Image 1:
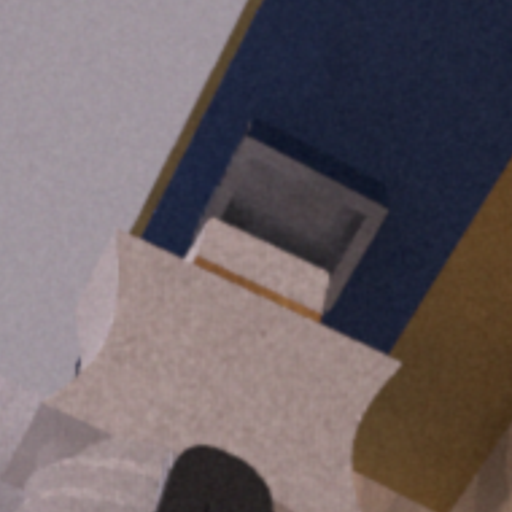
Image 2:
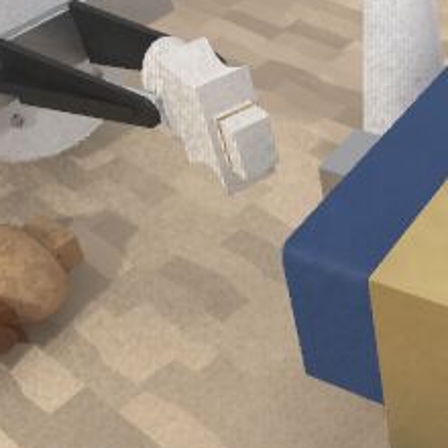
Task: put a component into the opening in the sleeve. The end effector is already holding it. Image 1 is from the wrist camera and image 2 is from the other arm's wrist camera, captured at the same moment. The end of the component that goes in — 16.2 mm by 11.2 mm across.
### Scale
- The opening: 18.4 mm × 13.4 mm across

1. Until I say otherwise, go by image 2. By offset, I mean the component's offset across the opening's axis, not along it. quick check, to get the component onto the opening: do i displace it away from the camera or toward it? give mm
away from the camera, 3.2 mm
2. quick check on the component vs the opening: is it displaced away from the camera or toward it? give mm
toward the camera, 3.2 mm
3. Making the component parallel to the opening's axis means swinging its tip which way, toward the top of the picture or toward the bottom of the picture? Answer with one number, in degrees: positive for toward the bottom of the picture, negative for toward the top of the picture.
-13
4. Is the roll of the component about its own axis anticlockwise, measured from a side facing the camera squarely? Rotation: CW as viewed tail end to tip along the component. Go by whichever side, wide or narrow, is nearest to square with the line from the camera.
Yes
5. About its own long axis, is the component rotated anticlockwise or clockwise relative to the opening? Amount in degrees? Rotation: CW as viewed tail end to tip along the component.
Clockwise, 1°
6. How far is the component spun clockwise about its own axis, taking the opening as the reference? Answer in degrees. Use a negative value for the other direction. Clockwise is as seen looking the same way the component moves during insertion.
1
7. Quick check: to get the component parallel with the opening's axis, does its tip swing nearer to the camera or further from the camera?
Further
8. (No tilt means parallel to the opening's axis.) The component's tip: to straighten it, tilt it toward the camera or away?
Away, by 21°.
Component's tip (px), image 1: [251, 271]
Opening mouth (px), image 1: [288, 225]
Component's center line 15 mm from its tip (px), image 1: [226, 360]
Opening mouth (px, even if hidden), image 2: [342, 182]
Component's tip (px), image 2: [257, 148]
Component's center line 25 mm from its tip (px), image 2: [214, 114]
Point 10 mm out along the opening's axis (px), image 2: [310, 173]
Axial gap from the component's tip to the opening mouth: 26.0 mm
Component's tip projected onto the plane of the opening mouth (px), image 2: [339, 172]
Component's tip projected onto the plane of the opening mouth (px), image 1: [266, 209]
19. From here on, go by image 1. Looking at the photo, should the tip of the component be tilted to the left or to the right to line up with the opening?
To the left.
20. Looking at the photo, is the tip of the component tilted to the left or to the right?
To the right.
